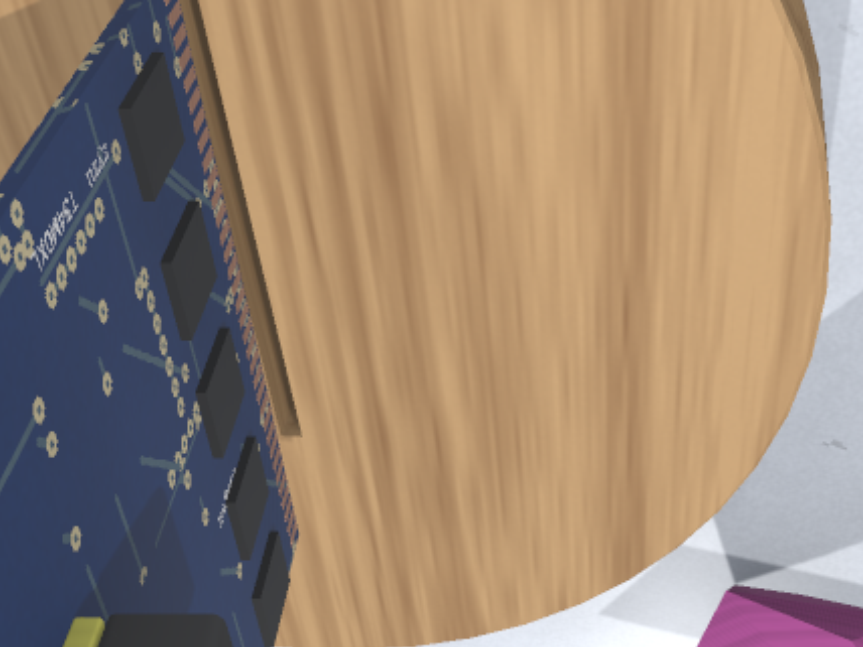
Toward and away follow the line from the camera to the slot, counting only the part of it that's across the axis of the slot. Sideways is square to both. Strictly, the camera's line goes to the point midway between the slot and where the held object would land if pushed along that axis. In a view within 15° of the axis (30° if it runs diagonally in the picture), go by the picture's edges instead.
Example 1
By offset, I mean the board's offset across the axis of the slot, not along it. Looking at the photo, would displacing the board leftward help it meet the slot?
Yes
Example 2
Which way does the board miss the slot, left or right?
right
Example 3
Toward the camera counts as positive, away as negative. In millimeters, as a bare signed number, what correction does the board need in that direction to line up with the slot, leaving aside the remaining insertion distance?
9.7
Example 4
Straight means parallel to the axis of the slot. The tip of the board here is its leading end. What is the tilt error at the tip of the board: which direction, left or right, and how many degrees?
Left, 2°
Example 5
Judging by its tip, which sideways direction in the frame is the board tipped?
Left
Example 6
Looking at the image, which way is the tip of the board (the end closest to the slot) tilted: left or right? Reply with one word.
left
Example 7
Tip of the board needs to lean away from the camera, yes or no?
No
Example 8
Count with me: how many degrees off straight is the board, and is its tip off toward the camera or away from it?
5 degrees, away from the camera.
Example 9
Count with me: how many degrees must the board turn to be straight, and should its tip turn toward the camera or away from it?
5 degrees, toward the camera.
